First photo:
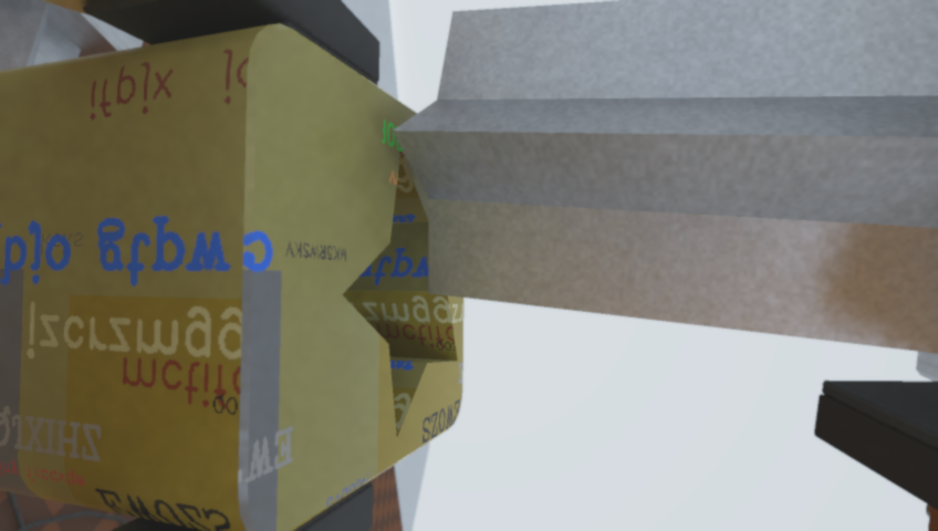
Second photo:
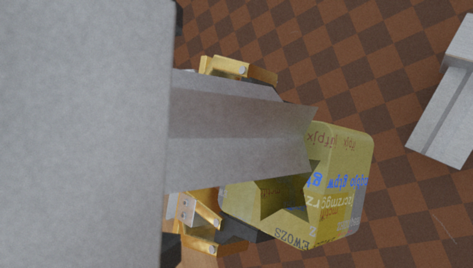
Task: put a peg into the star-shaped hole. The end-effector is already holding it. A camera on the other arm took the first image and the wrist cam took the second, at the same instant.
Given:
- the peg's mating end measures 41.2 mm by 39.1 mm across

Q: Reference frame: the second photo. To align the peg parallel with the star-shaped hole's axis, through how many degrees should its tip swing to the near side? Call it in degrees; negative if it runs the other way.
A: -1
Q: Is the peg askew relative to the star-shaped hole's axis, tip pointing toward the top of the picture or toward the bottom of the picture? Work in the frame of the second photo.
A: Up
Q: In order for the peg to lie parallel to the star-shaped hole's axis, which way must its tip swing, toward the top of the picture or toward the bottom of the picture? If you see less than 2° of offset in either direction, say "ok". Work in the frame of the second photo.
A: Down
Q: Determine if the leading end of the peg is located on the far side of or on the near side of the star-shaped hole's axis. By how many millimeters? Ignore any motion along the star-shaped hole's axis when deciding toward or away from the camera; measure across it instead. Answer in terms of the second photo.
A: Near side, 3.3 mm
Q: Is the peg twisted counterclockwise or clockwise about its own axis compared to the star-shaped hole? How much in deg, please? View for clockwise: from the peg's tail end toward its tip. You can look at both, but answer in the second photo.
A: Counterclockwise, 2°
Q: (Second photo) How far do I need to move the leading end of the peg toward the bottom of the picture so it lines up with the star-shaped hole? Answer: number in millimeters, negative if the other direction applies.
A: 20.4
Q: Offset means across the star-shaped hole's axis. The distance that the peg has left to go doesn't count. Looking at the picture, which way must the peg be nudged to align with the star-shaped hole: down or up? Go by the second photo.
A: Down
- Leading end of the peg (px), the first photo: (457, 161)
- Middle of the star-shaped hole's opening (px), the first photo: (418, 292)
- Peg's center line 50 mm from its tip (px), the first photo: (822, 172)
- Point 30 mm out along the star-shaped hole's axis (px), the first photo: (611, 295)
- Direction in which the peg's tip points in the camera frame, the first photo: [-0.94, -0.09, 0.34]
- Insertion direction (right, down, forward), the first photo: [-0.94, 0.00, 0.34]
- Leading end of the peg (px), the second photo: (279, 134)
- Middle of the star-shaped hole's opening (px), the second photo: (279, 180)
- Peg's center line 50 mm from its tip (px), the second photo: (182, 133)
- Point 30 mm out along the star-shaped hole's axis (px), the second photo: (232, 182)
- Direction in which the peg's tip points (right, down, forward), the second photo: [0.72, 0.01, 0.70]
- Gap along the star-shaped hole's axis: 6.3 mm
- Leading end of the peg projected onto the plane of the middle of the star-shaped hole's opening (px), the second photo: (288, 135)
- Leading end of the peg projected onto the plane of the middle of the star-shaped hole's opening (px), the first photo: (420, 163)
